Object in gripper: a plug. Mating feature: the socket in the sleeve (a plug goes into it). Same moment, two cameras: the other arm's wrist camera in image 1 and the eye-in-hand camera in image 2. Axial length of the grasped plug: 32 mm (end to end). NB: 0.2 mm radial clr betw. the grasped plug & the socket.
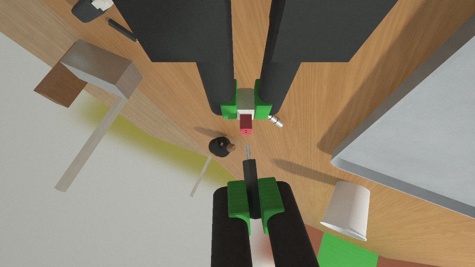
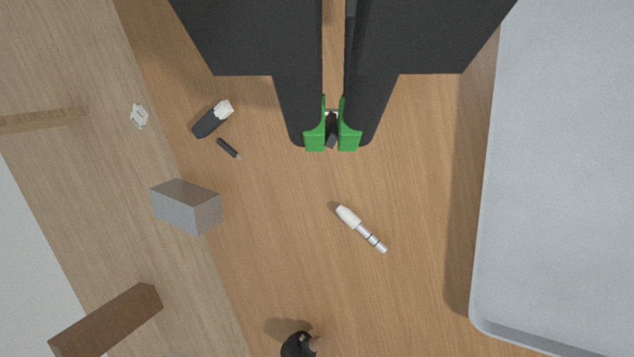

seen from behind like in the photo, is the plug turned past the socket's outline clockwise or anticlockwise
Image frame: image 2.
clockwise

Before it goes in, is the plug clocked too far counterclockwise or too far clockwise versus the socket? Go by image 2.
clockwise

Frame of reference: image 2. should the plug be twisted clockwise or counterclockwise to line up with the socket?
counterclockwise

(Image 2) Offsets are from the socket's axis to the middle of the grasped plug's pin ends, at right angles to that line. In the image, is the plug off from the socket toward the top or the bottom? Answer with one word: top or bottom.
top

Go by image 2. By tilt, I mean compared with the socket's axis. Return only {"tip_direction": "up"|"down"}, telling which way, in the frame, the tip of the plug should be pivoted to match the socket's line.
{"tip_direction": "down"}

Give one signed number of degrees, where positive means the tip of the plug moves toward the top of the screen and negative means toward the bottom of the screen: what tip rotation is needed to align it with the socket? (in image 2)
-10

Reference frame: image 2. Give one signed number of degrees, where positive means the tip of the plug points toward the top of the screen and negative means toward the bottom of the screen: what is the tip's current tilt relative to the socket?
10

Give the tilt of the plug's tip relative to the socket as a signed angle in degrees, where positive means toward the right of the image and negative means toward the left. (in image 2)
-6°

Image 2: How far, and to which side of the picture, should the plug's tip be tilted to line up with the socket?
6° to the right

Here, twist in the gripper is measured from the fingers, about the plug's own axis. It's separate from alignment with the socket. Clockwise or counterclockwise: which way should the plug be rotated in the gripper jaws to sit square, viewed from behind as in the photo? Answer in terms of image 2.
Counterclockwise

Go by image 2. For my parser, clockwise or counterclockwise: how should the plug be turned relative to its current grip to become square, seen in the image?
counterclockwise

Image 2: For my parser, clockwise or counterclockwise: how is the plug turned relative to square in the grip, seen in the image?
clockwise
